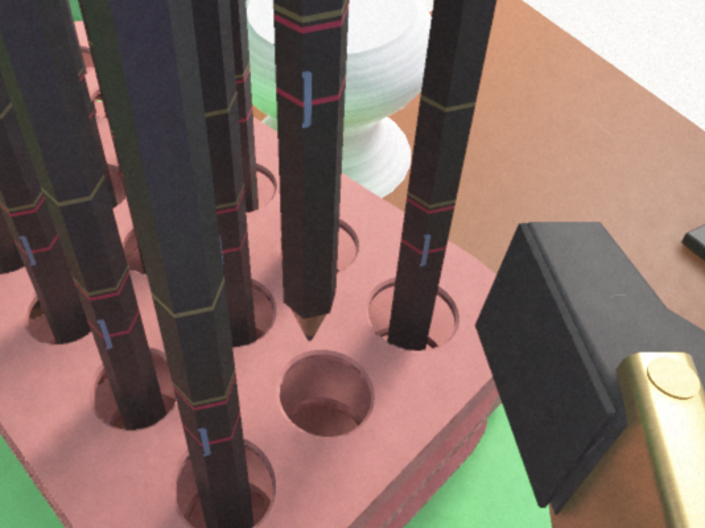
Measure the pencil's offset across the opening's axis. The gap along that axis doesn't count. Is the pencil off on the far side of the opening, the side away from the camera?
Yes
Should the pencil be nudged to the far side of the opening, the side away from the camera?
No
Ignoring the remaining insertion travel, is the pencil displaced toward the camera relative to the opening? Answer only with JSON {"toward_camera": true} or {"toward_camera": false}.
{"toward_camera": false}
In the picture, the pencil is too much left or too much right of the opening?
Too much left
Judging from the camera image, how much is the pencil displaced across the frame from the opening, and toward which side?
2.8 mm toward the left
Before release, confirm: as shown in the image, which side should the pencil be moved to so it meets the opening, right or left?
Right
